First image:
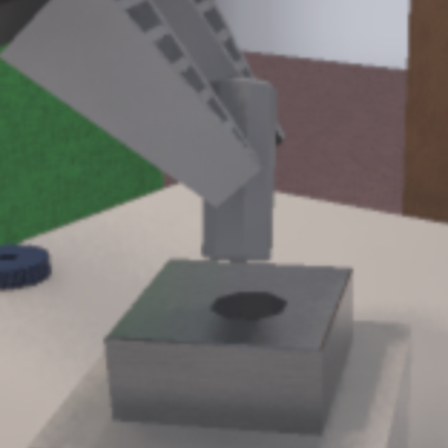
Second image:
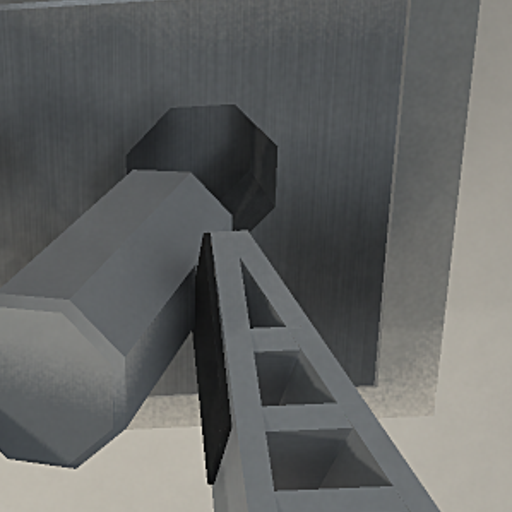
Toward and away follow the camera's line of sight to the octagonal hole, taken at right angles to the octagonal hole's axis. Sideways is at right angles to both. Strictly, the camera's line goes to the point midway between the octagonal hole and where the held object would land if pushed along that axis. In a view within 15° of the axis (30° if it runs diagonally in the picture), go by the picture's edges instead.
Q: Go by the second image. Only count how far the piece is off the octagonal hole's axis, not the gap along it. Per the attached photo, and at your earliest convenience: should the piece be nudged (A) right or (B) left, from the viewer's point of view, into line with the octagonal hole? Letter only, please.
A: A
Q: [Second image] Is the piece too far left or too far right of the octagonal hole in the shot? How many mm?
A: Left, 6.1 mm
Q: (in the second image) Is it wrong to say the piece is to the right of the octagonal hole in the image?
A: Yes
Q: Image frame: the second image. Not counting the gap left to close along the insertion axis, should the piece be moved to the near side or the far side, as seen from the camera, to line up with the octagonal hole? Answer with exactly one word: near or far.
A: near
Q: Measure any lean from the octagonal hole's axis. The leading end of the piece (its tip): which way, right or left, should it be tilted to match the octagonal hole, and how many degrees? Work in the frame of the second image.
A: Left, 20°
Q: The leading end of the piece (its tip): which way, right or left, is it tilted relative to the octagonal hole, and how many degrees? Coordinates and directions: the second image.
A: Right, 20°
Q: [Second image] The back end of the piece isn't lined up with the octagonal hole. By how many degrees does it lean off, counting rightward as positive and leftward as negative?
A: -20°
